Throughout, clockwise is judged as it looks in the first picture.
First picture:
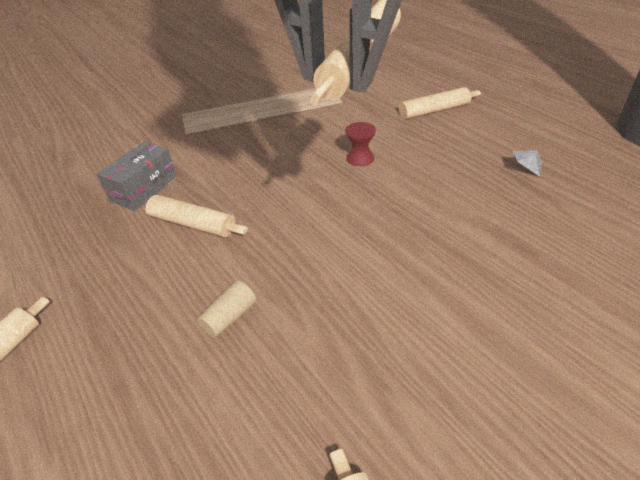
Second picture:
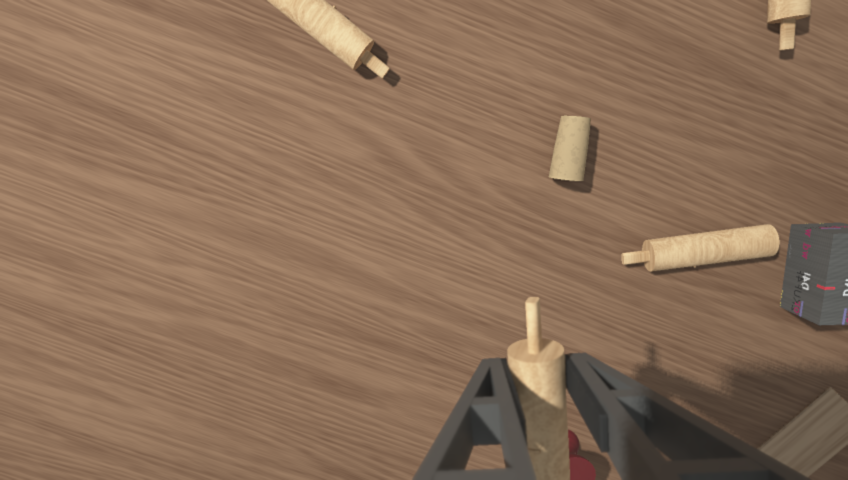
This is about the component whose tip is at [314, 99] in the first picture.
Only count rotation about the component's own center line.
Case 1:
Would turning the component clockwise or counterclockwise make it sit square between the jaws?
counterclockwise
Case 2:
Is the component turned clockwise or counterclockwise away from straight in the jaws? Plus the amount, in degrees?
clockwise, 21 deg
